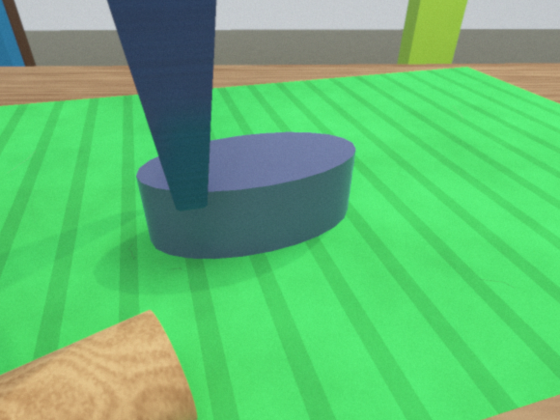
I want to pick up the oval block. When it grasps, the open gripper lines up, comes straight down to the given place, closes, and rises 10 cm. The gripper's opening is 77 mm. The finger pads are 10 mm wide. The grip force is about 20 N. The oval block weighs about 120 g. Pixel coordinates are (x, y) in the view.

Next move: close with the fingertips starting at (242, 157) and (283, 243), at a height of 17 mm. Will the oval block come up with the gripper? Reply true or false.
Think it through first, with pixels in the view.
Way in: clear.
The fingers overlap it by 17 mm from their tips.
Width at the pads: 49 mm
Once gripped, the pads press on it head-on.
Weight: about 120 g
Center of mass: (253, 191), 3 mm horizontally from the middle of where it's gripped
The pads can hold that.
Answer: true
